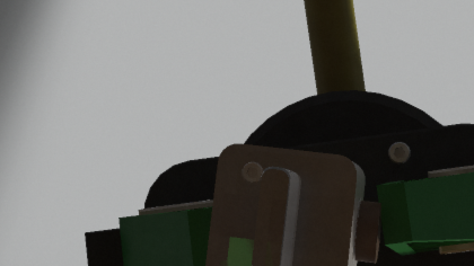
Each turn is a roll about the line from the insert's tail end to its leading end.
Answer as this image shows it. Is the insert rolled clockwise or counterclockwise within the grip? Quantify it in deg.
14° clockwise

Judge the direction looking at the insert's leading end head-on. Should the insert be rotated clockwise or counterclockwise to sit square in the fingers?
Counterclockwise

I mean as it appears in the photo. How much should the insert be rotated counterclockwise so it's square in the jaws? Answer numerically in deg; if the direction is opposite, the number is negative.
14
